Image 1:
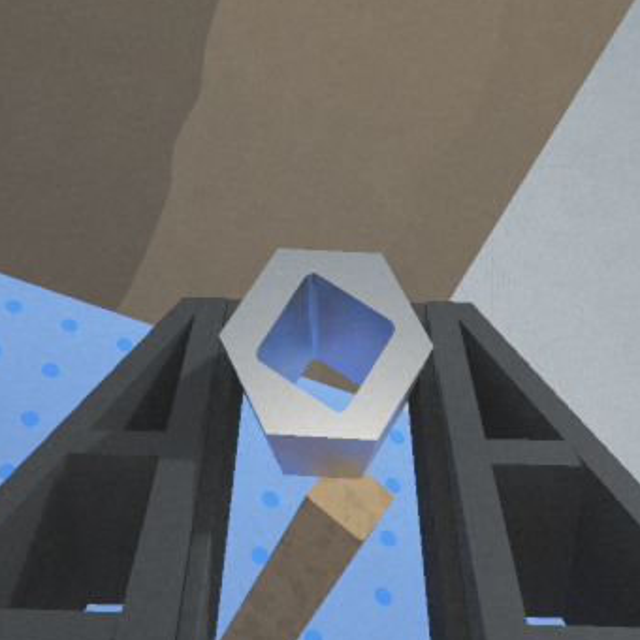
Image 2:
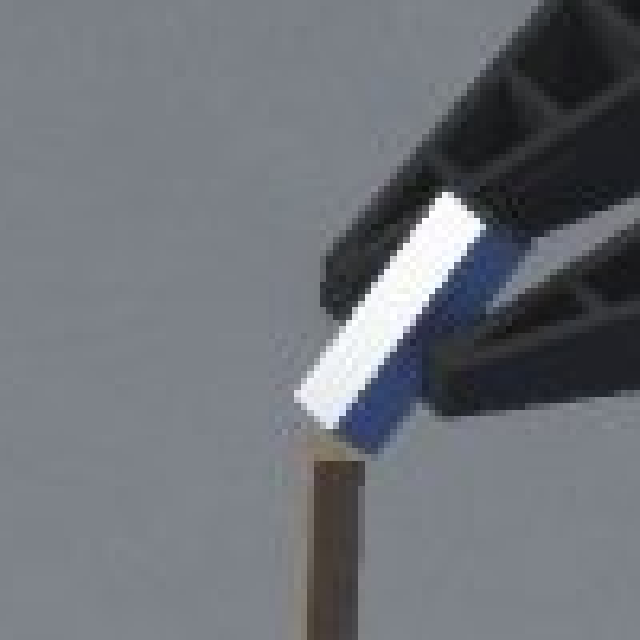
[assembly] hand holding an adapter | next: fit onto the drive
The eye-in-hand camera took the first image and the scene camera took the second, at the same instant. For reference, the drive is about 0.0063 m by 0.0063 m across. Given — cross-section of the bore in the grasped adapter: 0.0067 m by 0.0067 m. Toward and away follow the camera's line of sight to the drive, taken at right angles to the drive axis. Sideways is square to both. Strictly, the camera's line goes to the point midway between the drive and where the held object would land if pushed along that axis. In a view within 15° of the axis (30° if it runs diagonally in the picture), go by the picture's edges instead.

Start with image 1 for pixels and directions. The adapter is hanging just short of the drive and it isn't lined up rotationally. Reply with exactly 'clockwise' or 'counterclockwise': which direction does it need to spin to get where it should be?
clockwise

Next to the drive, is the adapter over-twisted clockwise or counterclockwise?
counterclockwise

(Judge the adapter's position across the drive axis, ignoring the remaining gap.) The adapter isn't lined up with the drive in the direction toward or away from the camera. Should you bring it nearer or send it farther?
Nearer

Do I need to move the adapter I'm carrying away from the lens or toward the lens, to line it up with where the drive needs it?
I need to move it toward the lens.

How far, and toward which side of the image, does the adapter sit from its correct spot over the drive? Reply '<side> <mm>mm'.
left 6.0mm

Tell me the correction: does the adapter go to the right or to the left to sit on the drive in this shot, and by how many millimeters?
To the right, 6.0 millimeters

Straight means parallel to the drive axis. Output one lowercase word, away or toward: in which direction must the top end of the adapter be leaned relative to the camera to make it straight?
away

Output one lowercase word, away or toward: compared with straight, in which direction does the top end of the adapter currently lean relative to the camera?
toward

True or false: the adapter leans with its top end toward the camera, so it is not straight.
True

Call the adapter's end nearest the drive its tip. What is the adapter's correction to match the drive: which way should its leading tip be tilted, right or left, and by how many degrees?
Left, 2 degrees

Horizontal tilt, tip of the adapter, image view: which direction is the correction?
Left
